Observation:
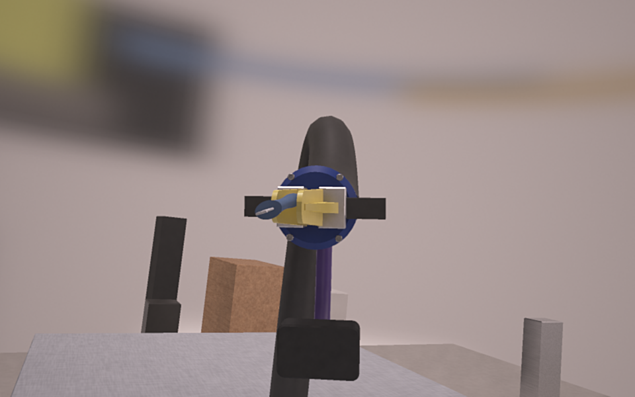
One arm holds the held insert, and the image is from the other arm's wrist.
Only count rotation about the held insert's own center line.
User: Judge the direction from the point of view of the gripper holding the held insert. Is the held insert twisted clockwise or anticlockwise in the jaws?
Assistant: clockwise

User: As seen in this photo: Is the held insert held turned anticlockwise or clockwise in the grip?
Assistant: anticlockwise

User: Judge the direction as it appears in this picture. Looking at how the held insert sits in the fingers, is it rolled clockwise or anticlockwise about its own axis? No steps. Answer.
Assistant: anticlockwise

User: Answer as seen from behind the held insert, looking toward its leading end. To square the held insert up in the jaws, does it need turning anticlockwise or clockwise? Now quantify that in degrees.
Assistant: 18° anticlockwise
